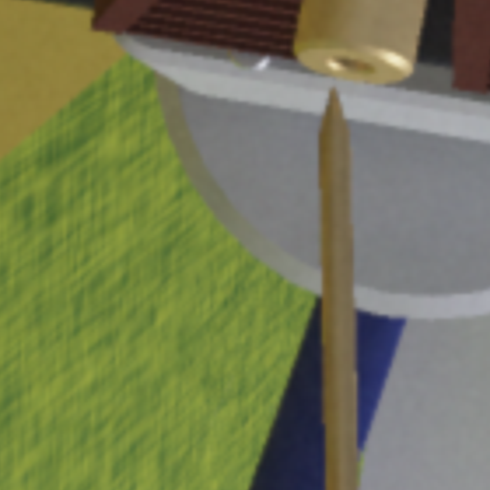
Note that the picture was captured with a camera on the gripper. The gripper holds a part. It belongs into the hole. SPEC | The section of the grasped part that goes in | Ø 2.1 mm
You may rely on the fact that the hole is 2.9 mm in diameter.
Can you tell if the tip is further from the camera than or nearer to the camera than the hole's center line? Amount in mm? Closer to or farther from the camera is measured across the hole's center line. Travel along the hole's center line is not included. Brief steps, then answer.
Tip at [333, 87], hole at [351, 66]
Gap along the axis ≈ 1.8 mm
Pushed straight in, it lands at [338, 60]
Its miss has a component of 3.3 px nearer to the camera
Scale that way ≈ 4.26 px/mm
Offset = 3.3 / 4.26 = 0.8 mm
Final answer: Nearer, 0.8 mm
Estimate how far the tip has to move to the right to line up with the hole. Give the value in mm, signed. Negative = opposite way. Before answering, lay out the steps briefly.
Tip at [333, 87], hole at [351, 66]
Gap along the axis ≈ 1.8 mm
Pushed straight in, it lands at [338, 60]
Its miss has a component of 13.9 px to the left
Scale that way ≈ 15.47 px/mm
Offset = 13.9 / 15.47 = 0.9 mm
Final answer: 0.9
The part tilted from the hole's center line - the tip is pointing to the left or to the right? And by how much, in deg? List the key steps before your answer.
Tip at [333, 87]
20 mm back along its center line: [340, 395]
If it were straight, that would be at [274, 389]
The difference has a component of 65.4 px to the right
At about 15.68 px/mm, that's 65.4 / 15.68 = 4.2 mm
Its tail end leans asin(4.2 / 20) = 12° that way, so its tip points to the left
Final answer: Left, 12°
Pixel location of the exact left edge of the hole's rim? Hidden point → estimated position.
[329, 62]
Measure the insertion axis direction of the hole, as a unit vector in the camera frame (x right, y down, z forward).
[0.19, -0.98, 0.06]
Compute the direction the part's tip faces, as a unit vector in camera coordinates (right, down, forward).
[-0.02, -1.00, 0.07]
